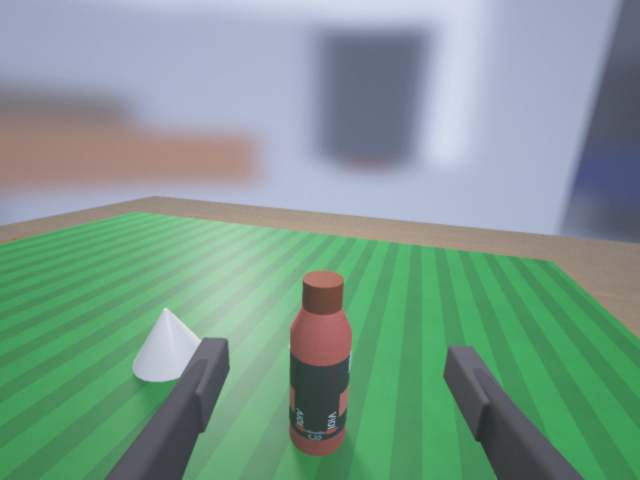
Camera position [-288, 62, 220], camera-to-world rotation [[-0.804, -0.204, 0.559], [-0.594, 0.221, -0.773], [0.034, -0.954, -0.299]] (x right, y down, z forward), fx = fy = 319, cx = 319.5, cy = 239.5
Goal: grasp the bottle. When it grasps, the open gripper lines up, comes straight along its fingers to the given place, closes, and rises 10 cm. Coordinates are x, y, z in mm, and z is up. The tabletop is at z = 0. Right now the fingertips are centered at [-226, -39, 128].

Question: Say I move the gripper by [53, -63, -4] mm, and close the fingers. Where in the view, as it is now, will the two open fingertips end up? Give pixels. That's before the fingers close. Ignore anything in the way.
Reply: [254, 282] and [392, 287]

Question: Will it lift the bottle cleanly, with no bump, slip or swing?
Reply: Yes.
